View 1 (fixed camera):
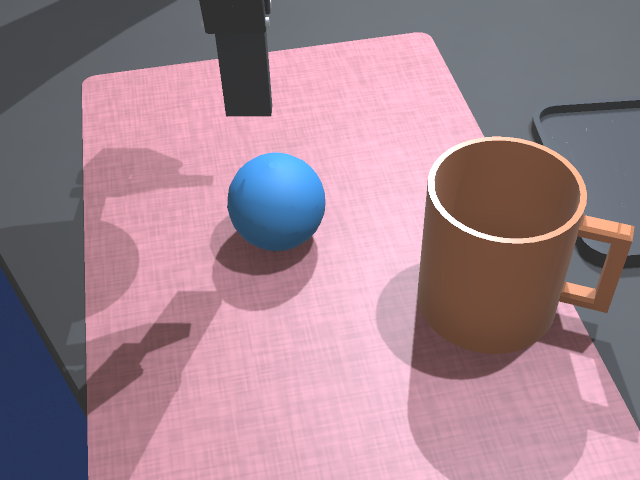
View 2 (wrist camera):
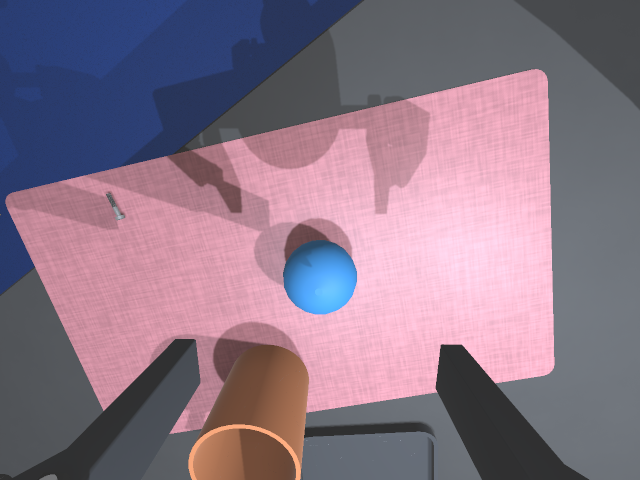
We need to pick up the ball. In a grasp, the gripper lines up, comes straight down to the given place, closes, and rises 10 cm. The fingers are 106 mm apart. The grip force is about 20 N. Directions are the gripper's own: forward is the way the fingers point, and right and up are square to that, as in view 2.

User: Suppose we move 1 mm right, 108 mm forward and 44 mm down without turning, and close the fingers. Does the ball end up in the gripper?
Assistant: No

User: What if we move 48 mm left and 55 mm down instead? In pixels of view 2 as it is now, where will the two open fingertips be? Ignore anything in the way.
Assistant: (114, 456) and (327, 462)

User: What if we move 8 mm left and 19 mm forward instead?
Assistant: (199, 336) and (406, 341)
